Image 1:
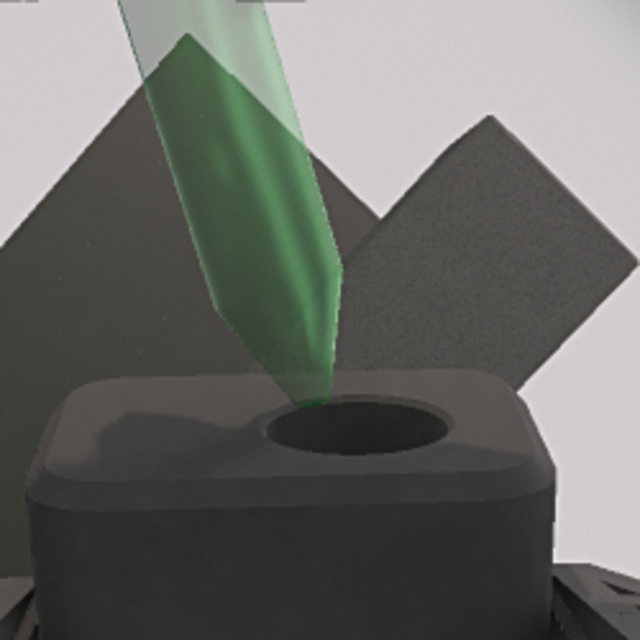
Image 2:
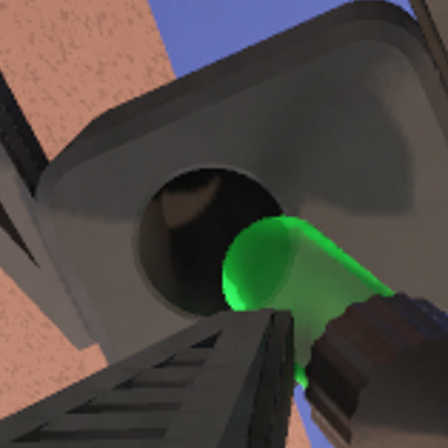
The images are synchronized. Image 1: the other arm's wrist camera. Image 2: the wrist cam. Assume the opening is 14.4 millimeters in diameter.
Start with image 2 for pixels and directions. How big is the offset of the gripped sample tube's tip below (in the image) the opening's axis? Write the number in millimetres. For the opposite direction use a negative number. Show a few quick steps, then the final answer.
Tip at (250, 246), opening at (213, 244)
Gap along the axis ≈ 1.2 mm
Pushed straight in, it lands at (251, 243)
Its miss has a component of 1.2 px up in the image
Scale that way ≈ 10.49 px/mm
Offset = 1.2 / 10.49 = 0.1 mm
Answer: -0.1
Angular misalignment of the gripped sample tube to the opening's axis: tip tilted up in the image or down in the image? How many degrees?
3 degrees up
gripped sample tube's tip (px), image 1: (314, 404)
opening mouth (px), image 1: (356, 423)
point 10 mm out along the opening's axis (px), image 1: (355, 297)
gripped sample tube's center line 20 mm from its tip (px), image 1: (236, 153)
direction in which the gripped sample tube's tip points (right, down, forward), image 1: [0.30, 0.92, 0.23]
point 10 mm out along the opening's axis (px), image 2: (204, 268)
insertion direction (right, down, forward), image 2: [-0.01, -0.30, 0.96]
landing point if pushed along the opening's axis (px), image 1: (314, 419)
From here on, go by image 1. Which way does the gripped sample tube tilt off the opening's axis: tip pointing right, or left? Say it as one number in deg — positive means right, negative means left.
16
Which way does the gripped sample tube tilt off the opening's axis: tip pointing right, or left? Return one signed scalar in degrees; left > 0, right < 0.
-16
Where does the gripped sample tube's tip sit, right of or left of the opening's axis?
left
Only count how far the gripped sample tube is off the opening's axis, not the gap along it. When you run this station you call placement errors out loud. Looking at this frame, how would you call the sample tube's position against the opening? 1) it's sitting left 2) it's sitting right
1
